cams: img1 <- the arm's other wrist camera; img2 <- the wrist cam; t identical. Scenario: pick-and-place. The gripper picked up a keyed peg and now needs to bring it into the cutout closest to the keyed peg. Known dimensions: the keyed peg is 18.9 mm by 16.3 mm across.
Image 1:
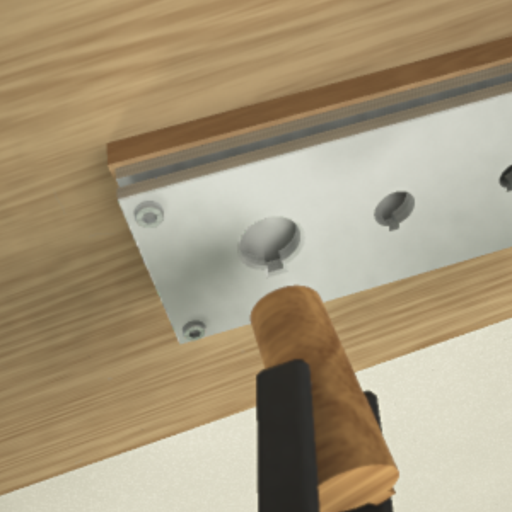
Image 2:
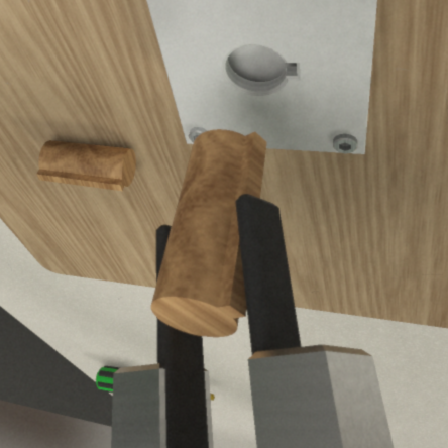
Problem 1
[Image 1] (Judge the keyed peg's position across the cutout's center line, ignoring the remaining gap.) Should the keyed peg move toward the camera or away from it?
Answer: away

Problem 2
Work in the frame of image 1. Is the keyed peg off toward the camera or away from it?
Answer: toward

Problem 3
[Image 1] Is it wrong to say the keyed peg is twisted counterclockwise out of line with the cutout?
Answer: No

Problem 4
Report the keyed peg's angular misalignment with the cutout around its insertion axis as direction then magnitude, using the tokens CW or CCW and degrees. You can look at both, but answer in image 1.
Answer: CCW 34

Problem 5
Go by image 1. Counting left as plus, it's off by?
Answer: 2.6 mm

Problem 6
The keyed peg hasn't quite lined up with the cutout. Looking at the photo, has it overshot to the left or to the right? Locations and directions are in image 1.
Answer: It has overshot to the left.
